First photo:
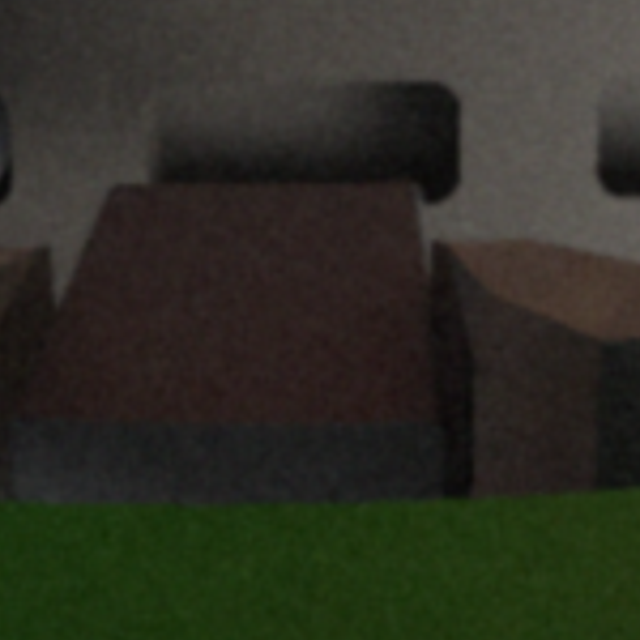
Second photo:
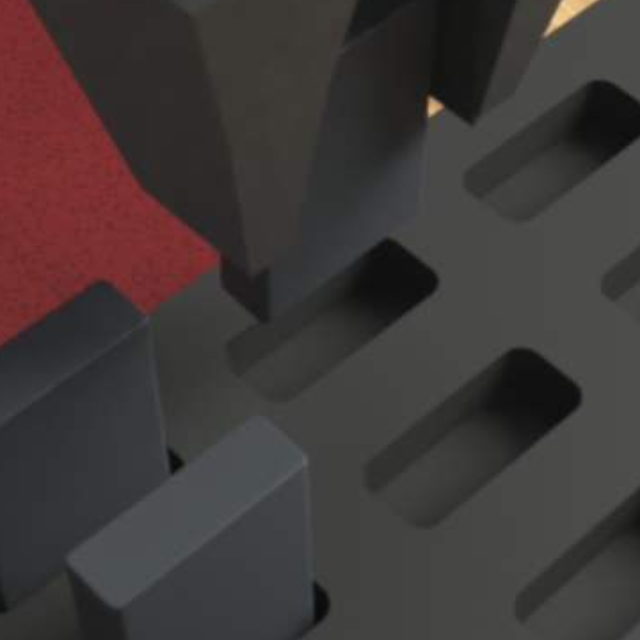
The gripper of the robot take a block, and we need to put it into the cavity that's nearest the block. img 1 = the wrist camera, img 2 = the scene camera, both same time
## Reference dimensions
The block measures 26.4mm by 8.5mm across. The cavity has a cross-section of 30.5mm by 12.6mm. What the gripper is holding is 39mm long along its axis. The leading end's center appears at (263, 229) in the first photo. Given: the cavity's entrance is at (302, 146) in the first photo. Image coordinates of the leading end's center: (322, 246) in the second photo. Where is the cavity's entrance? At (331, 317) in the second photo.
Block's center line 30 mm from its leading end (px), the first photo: (237, 407)
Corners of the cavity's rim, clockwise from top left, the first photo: (142, 85), (461, 79), (460, 204), (148, 209)
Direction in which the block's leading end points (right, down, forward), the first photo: [0.02, -0.21, 0.98]
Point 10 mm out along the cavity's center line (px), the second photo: (331, 267)
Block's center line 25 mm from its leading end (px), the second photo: (324, 110)
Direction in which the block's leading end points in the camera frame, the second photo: [-0.06, 0.56, 0.83]
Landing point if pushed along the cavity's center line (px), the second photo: (324, 338)
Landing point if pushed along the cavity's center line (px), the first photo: (271, 165)
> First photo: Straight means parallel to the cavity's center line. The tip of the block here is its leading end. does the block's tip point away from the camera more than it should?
no
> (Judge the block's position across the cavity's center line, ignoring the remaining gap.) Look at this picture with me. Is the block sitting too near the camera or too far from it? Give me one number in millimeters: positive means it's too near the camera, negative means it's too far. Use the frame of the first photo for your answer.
-2.2 mm
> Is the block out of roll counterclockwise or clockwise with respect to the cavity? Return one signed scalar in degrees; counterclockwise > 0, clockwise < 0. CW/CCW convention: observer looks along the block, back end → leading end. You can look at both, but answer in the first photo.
0
